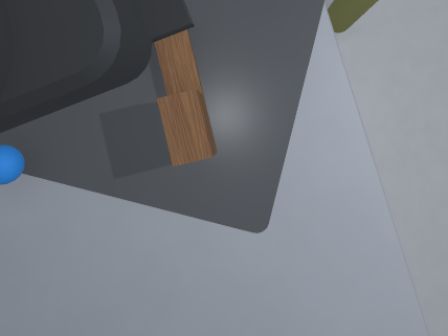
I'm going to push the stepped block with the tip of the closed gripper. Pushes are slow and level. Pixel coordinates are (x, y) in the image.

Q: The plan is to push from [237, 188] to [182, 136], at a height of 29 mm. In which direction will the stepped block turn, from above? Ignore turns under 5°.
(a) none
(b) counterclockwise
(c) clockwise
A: c
